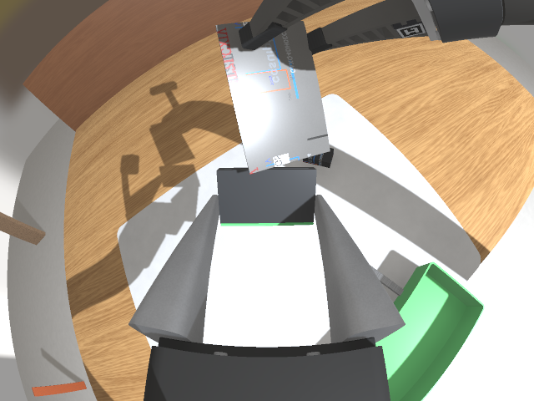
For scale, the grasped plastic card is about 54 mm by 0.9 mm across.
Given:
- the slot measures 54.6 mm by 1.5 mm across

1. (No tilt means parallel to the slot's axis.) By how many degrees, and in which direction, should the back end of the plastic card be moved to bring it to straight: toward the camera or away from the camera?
4°, away from the camera
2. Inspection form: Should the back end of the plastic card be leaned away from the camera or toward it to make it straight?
The back end should be leaned 4° away from the camera.
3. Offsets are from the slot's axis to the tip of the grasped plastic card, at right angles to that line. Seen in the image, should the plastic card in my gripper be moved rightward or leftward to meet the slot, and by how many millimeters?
Leftward, 16.0 mm
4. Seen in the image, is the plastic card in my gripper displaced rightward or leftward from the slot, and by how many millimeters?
Rightward, 16.0 mm
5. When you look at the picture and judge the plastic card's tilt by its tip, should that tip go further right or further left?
The tip should go further left.
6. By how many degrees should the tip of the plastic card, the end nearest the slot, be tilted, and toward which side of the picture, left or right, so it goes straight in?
11° to the left
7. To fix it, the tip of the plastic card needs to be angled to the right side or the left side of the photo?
It needs to be angled to the left side.
